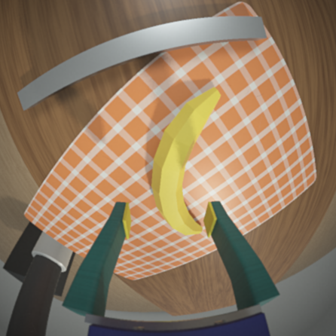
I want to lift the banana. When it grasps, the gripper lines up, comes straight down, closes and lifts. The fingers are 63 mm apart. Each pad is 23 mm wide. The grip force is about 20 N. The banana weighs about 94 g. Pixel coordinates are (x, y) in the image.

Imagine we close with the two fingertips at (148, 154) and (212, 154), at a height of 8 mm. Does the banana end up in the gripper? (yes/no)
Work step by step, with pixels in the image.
Way in: clear.
The fingers overlap it by 19 mm from their tips.
Width at the pads: 39 mm
Once gripped, the pads press on it head-on.
Weight: about 94 g
Center of mass: (177, 184), 31 mm horizontally from the middle of where it's gripped
The pads can hold that.
Answer: yes
